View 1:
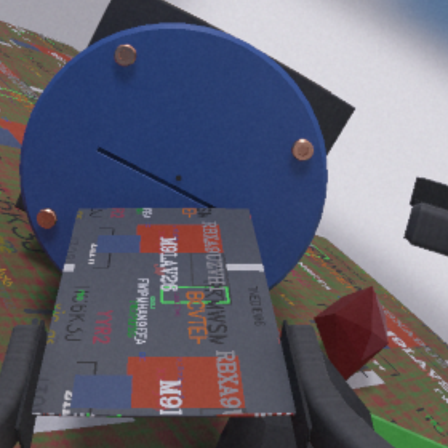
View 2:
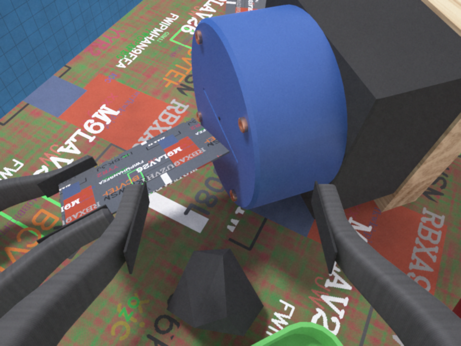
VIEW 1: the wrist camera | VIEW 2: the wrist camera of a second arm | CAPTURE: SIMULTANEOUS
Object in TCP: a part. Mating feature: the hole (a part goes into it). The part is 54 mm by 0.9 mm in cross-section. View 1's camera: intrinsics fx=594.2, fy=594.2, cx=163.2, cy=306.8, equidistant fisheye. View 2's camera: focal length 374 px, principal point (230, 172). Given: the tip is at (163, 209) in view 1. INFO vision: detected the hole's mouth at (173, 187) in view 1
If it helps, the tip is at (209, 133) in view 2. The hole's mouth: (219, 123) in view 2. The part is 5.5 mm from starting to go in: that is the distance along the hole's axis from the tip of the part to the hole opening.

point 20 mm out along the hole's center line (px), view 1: (168, 204)
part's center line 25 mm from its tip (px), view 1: (163, 251)
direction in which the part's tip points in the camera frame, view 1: [0.00, -0.62, 0.79]
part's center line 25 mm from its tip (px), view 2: (169, 153)
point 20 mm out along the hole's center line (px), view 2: (183, 131)
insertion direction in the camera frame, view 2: [0.93, -0.26, 0.24]
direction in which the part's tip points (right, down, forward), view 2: [0.86, -0.47, 0.20]
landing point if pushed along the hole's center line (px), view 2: (219, 130)
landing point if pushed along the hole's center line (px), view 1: (164, 204)

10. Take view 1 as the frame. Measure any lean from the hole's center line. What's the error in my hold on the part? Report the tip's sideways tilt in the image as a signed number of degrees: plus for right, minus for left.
-7°

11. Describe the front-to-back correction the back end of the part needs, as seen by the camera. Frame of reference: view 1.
Leaning toward the camera

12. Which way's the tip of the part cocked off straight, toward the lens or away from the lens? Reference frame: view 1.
Toward

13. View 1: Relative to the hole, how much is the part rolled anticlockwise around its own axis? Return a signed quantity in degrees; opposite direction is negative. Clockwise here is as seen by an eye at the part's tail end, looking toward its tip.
27

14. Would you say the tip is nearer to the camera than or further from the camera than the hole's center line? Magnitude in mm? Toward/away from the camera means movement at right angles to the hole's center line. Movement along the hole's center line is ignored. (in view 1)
6 mm further

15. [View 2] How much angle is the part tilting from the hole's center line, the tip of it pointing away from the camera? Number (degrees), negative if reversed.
-1
